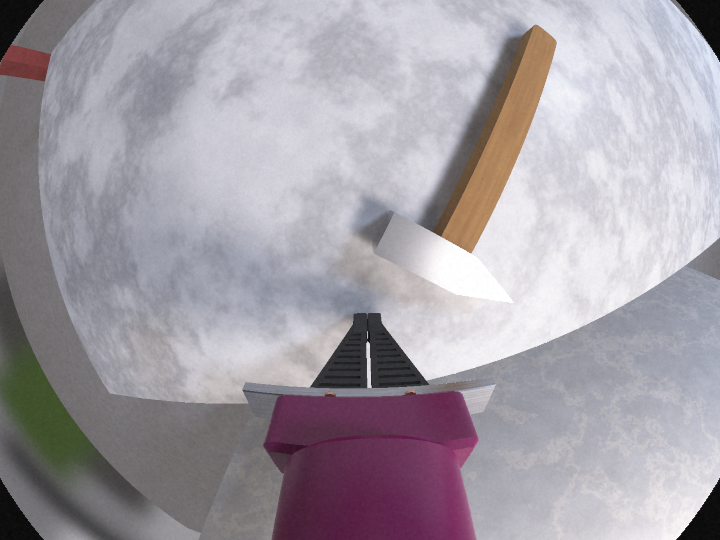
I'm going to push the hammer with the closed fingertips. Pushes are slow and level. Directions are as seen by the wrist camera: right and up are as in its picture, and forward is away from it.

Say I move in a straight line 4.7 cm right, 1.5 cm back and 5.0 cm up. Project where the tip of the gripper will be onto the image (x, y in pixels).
(440, 244)

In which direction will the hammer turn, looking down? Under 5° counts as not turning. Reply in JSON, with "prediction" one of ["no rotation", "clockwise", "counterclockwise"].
{"prediction": "no rotation"}
